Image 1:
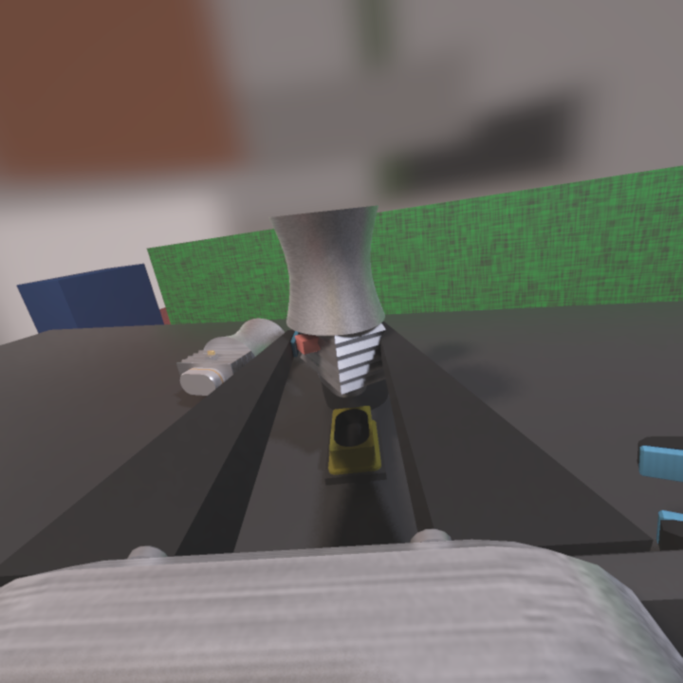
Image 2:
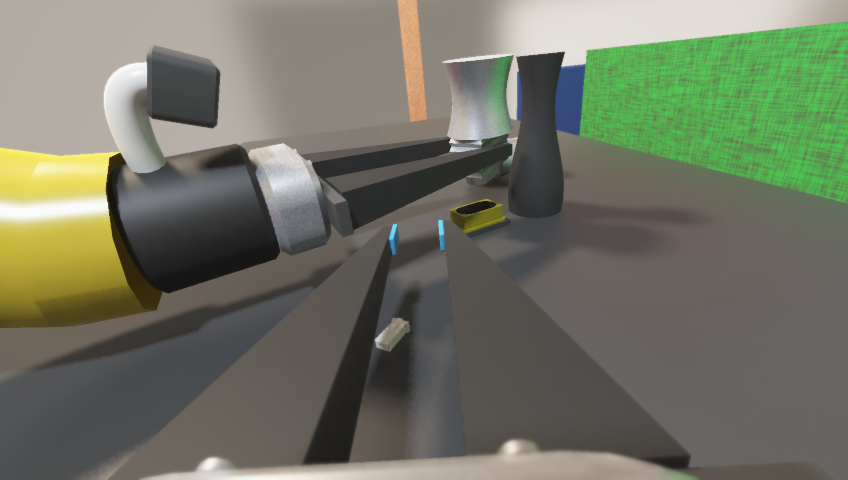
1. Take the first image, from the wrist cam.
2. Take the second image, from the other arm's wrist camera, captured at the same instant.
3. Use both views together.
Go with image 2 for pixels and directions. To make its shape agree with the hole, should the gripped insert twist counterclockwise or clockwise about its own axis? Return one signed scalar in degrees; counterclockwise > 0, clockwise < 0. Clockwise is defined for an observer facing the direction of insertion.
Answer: -28
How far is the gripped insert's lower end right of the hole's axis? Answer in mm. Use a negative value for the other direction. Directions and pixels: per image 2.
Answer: +4.5
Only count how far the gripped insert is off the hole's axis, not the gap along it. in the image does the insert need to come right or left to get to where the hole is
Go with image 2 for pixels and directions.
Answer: left
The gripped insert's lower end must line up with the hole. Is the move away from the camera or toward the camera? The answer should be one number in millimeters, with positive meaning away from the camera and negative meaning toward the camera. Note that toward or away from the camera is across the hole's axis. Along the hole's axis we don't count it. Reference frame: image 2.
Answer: -5.7
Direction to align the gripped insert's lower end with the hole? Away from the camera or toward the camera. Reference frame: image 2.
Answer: toward
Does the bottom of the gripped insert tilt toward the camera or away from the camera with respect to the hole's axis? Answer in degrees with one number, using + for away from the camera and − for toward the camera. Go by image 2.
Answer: +3
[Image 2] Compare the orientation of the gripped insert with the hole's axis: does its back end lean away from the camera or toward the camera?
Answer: toward
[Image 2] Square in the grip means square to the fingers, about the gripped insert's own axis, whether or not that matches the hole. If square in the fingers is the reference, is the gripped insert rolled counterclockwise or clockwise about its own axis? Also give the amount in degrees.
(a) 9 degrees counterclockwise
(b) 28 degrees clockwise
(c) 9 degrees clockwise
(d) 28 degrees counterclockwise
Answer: d
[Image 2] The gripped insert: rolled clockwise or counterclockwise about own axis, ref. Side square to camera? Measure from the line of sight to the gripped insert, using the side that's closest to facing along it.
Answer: clockwise
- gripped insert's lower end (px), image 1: (342, 383)
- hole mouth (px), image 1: (351, 426)
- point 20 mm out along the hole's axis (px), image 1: (345, 389)
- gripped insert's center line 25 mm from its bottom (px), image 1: (336, 334)
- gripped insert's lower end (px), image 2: (481, 178)
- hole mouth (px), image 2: (476, 207)
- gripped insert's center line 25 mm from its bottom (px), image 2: (480, 143)
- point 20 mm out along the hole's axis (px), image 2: (475, 181)
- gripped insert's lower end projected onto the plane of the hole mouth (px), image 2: (482, 204)
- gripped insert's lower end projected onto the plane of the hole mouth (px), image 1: (347, 418)
